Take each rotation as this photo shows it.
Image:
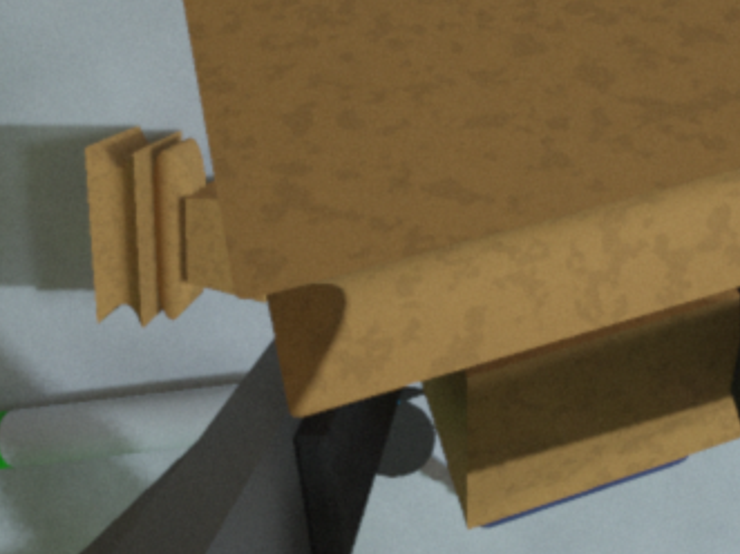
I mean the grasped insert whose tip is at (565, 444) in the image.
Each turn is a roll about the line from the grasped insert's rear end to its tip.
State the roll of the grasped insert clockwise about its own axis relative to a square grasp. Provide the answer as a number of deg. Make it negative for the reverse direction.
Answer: -20
